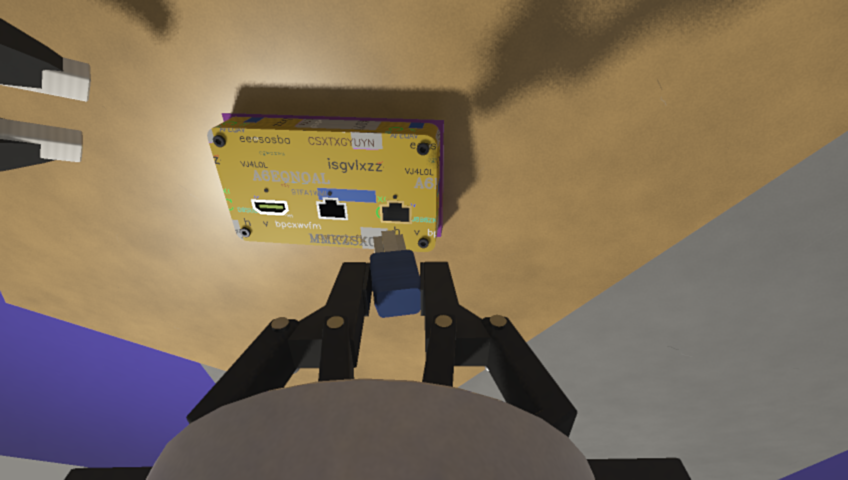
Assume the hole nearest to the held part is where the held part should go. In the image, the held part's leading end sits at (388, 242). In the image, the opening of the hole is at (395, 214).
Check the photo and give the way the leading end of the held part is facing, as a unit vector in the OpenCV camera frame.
[-0.17, -0.55, 0.82]
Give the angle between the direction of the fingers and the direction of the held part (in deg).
9°
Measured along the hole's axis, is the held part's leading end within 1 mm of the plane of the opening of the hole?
no
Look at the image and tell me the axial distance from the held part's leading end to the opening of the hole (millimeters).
24.5 mm
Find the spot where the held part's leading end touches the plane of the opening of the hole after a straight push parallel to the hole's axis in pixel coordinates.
(398, 212)
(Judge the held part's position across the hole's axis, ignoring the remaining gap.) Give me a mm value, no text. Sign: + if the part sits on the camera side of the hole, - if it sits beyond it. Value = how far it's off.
1.3
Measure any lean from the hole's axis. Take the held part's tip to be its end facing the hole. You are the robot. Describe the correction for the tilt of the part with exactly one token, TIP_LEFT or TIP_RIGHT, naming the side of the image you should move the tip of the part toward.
TIP_RIGHT
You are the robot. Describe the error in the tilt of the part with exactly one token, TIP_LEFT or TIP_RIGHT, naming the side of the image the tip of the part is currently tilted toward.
TIP_LEFT
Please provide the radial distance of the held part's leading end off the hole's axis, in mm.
1.6 mm
